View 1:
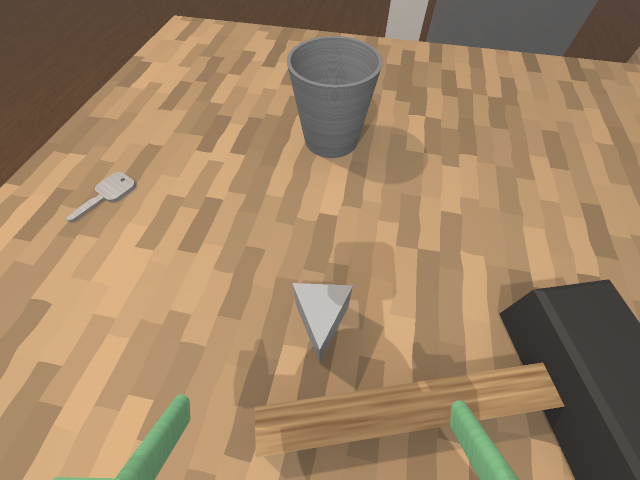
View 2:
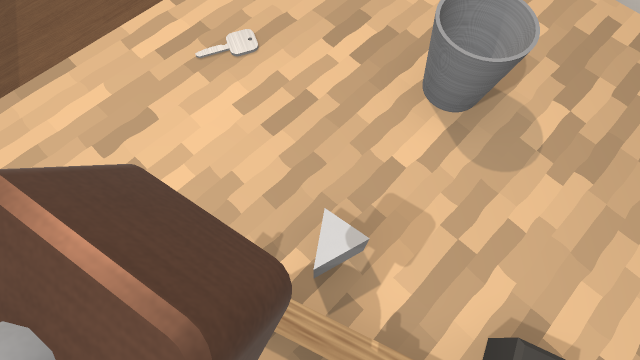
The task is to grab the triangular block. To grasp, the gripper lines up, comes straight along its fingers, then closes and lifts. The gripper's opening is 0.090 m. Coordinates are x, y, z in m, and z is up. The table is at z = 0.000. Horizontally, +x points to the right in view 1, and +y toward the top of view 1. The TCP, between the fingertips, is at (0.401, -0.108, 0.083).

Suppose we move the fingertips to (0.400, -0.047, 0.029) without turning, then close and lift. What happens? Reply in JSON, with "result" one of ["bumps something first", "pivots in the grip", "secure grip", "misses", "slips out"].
{"result": "secure grip"}

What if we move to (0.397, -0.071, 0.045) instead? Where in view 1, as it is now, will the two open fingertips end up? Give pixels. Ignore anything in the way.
(224, 334) and (399, 338)

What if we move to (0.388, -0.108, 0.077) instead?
(161, 408) and (408, 414)

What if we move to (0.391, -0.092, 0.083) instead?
(175, 359) and (414, 364)

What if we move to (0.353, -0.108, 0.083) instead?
(56, 407) and (313, 413)

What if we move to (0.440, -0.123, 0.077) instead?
(302, 459) and (569, 465)

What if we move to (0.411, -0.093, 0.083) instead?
(226, 363) and (466, 367)
